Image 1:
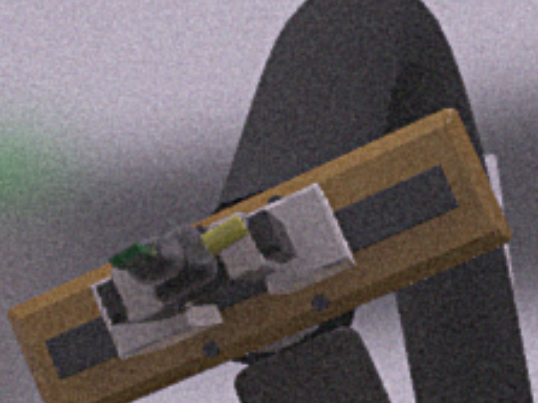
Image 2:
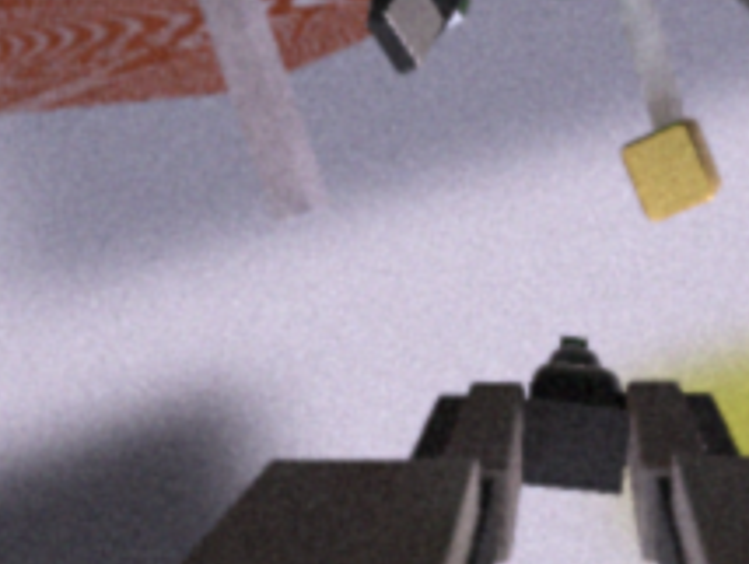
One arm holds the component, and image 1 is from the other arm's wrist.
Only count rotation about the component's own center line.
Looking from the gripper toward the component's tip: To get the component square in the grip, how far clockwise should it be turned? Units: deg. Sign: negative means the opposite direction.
-7
